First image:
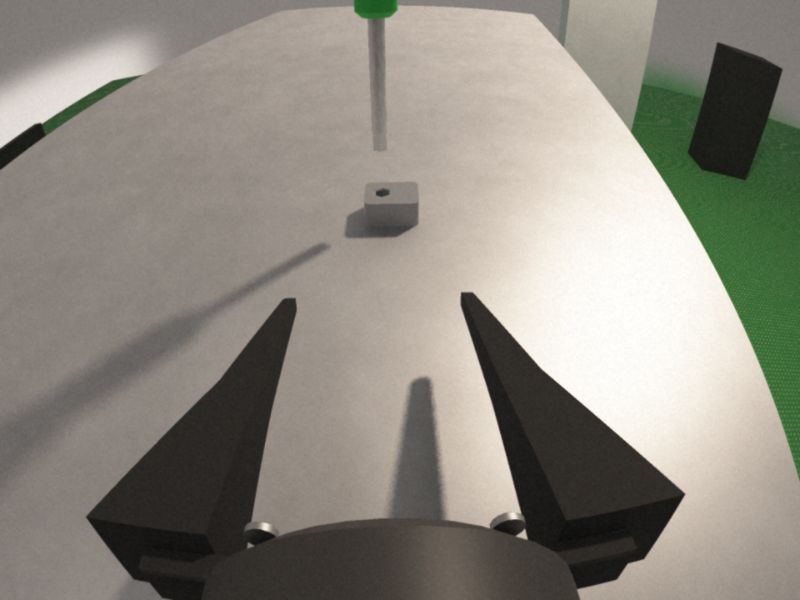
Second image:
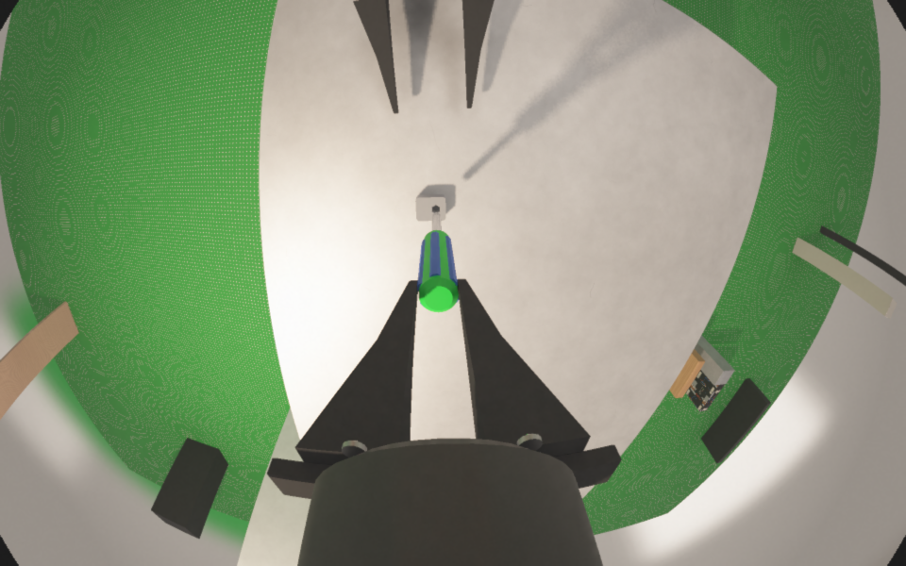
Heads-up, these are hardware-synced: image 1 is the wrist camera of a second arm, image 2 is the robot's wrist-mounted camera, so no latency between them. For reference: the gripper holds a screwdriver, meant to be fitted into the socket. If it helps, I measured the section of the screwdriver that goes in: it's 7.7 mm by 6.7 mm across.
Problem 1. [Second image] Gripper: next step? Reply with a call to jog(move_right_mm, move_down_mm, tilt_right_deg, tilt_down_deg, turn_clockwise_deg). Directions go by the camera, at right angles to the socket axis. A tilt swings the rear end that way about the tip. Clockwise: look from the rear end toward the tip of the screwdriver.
jog(-0.2, 0.1, 0, 0, 0)
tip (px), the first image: (380, 149)
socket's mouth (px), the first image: (382, 192)
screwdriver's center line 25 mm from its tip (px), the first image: (378, 103)
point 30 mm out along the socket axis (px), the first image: (380, 141)
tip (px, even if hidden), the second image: (436, 216)
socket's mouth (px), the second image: (436, 209)
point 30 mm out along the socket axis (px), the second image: (436, 217)
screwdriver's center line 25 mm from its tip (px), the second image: (436, 224)
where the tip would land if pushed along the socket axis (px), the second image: (436, 209)
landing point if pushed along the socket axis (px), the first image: (381, 192)
